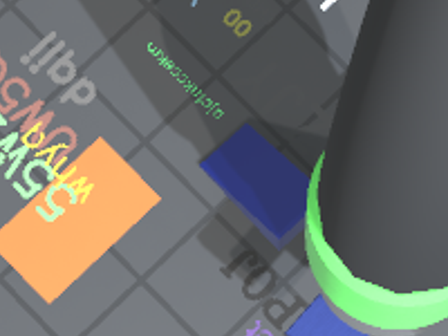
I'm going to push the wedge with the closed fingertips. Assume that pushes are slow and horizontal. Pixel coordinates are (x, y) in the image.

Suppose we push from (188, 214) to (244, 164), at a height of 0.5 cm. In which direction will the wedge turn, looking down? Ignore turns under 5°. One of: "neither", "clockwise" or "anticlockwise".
clockwise
